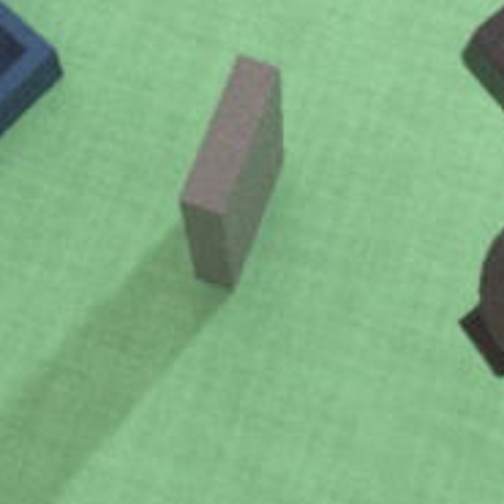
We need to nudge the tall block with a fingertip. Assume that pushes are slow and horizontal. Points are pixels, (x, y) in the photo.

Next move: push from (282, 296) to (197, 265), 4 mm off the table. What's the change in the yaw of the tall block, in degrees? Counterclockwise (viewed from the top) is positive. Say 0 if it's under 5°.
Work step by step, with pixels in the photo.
In the photo, it goes mostly left.
The center of mass is at (235, 178). Projected to the push's height, it's at (240, 216).
The push's line passes below the center of mass.
Pushing left, below the center of mass, turns it clockwise.
Answer: -31
